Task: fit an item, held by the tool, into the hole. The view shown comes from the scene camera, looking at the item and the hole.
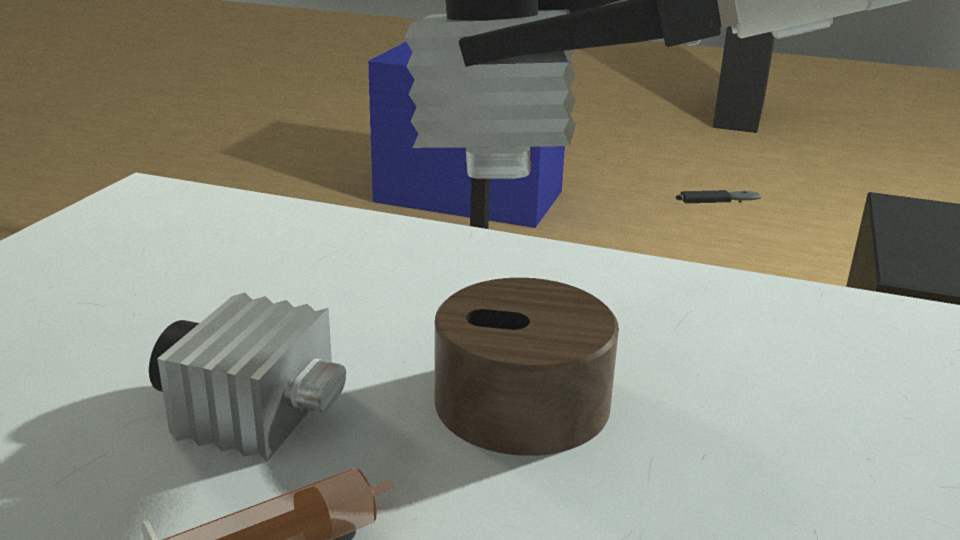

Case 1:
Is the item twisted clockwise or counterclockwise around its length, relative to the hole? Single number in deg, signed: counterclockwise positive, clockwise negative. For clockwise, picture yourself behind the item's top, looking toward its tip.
0

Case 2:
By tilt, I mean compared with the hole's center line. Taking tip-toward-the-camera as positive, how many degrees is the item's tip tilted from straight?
6 degrees

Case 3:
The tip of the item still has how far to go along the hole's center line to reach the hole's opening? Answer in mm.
57.6 mm

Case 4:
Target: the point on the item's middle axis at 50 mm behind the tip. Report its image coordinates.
(493, 43)

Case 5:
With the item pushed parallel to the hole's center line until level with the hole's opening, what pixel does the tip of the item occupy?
(494, 304)

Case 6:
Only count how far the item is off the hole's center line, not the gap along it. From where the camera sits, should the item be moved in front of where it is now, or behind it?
in front

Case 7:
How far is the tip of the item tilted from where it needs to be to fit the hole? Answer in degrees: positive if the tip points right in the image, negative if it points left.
+4°

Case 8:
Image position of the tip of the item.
(498, 174)

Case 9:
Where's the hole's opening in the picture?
(497, 319)

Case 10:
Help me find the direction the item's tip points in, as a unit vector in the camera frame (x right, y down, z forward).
[0.05, 0.94, 0.35]

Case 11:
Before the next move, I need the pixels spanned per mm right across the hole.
2.5

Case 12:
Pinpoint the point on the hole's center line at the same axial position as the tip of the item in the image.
(502, 186)

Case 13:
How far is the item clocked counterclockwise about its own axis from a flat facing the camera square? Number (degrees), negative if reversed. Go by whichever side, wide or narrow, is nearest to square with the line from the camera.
-9
